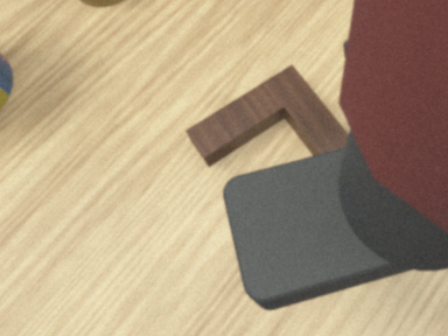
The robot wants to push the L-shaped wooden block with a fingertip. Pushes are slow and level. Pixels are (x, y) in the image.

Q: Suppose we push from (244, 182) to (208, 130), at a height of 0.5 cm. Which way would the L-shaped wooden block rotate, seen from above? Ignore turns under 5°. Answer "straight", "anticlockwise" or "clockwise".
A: clockwise
